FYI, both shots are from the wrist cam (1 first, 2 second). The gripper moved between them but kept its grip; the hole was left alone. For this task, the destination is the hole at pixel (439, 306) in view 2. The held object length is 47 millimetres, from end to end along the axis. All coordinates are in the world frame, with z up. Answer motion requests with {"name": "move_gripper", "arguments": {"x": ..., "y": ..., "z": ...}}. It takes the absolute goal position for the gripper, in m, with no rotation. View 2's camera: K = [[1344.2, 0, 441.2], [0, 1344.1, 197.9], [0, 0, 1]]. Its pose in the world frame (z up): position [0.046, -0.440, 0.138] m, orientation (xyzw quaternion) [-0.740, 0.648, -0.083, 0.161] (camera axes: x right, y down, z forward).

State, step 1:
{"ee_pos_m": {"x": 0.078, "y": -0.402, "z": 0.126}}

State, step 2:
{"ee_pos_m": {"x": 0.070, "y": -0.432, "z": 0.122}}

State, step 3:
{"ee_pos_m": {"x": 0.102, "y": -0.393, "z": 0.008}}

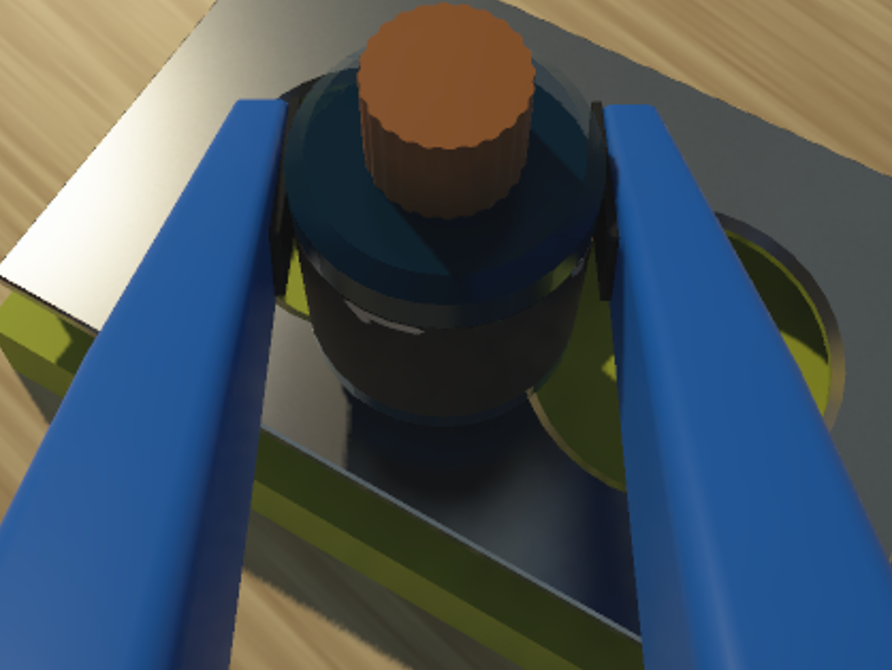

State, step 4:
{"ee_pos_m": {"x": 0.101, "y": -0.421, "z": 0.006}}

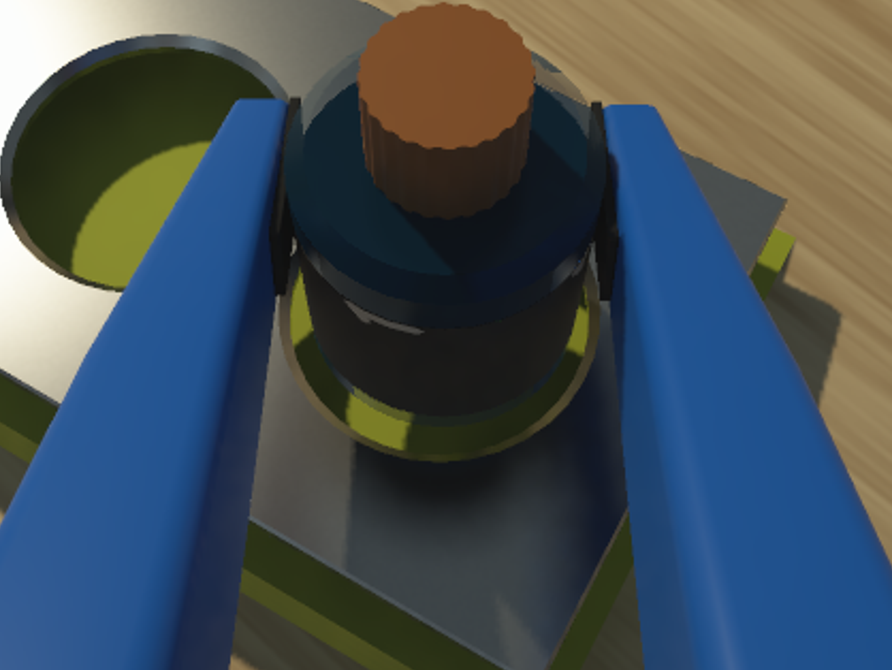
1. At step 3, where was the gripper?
{"x": 0.102, "y": -0.393, "z": 0.008}
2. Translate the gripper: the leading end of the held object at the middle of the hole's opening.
{"name": "move_gripper", "arguments": {"x": 0.102, "y": -0.420, "z": 0.003}}
